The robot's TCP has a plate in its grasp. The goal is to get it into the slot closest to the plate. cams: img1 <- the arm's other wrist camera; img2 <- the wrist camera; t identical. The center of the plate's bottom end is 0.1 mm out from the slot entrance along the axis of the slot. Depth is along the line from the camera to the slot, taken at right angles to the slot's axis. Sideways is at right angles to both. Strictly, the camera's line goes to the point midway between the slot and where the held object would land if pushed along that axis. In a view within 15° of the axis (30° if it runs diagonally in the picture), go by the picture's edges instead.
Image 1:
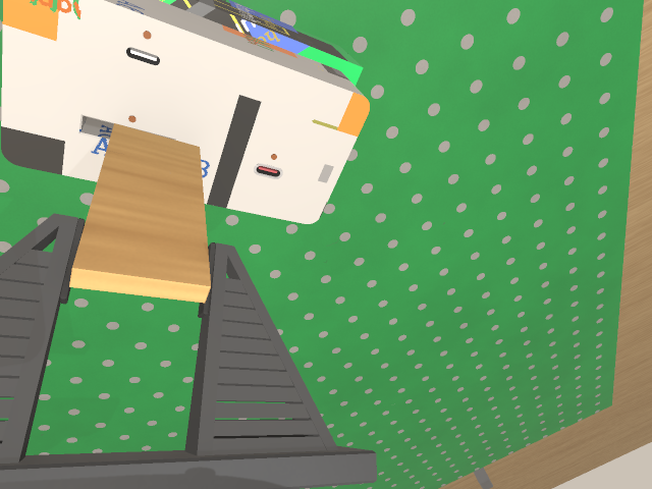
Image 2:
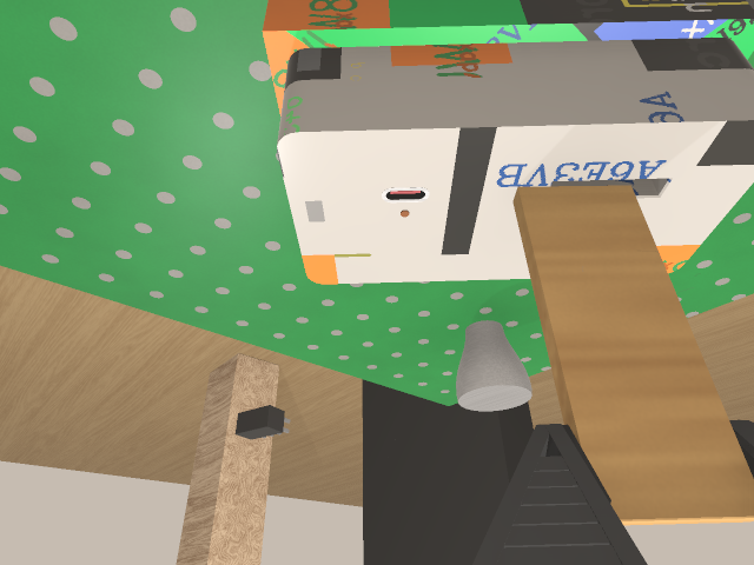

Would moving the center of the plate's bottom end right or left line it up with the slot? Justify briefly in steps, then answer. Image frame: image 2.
Leading end at [570, 192], slot at [607, 189]
Gap along the axis ≈ 0.1 mm
Pushed straight in, it lands at [570, 192]
Its miss has a component of 35.4 px left
Scale that way ≈ 5.02 px/mm
Offset = 35.4 / 5.02 = 7.1 mm
Final answer: right
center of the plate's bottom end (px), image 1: [157, 142]
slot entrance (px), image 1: [129, 136]
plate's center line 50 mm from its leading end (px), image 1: [148, 238]
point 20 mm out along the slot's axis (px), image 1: [122, 167]
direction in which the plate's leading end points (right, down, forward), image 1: [-0.26, -0.60, 0.75]
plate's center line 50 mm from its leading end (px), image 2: [642, 416]
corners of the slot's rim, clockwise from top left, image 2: [553, 182], [670, 179], [659, 196], [546, 199]
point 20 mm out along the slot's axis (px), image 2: [635, 264]
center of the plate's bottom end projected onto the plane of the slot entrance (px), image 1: [157, 141]
